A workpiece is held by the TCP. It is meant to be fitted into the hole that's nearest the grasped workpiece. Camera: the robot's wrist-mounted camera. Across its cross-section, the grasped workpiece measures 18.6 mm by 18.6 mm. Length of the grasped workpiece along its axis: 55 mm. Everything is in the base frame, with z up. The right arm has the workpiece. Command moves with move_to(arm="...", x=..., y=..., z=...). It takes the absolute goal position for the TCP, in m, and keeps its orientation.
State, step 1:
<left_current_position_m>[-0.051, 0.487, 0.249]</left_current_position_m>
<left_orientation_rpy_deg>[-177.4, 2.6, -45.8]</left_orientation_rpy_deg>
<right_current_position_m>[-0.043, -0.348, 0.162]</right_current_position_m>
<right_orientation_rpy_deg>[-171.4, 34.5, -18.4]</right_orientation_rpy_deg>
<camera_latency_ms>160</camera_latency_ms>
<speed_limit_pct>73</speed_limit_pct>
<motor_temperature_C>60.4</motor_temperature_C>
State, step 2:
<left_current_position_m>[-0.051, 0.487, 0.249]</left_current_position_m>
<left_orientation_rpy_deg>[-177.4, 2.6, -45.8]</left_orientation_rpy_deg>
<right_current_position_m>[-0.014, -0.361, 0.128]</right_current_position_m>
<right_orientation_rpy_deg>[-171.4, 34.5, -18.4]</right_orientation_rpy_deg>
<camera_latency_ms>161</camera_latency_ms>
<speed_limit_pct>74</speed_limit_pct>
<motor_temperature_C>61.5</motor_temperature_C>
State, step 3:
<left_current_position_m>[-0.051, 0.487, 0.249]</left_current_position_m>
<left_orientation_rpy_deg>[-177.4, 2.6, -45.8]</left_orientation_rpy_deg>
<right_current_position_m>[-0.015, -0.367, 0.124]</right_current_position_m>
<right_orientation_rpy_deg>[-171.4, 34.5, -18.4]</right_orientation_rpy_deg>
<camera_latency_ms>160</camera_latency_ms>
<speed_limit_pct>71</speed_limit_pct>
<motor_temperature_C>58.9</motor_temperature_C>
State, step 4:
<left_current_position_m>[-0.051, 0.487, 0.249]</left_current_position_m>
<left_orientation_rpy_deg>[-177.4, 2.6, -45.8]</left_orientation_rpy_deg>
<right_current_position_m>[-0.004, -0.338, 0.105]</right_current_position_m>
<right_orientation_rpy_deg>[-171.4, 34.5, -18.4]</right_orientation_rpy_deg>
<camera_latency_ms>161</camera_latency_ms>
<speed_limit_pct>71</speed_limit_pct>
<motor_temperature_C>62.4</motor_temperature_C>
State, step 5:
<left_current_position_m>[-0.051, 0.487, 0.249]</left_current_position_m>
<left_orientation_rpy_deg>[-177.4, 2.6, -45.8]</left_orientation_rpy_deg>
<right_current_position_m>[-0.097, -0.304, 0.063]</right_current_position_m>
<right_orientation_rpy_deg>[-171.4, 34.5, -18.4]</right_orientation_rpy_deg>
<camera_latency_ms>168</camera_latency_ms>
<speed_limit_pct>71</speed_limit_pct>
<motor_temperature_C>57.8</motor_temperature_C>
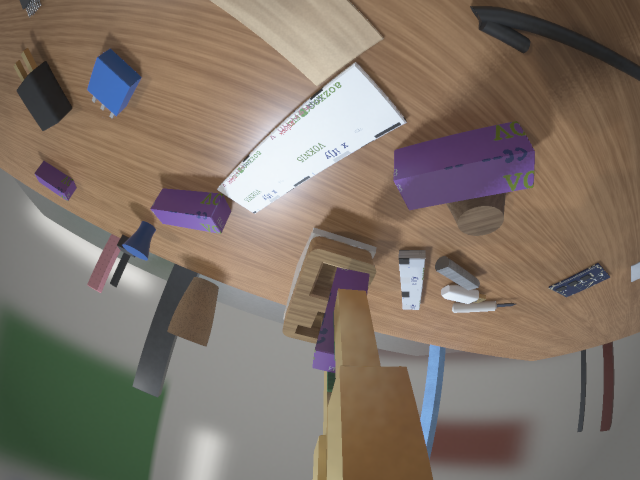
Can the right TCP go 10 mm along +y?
move_to(arm="right", x=-0.097, y=-0.294, z=0.063)
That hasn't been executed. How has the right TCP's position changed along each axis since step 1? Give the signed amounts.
[-0.054, 0.044, -0.099]
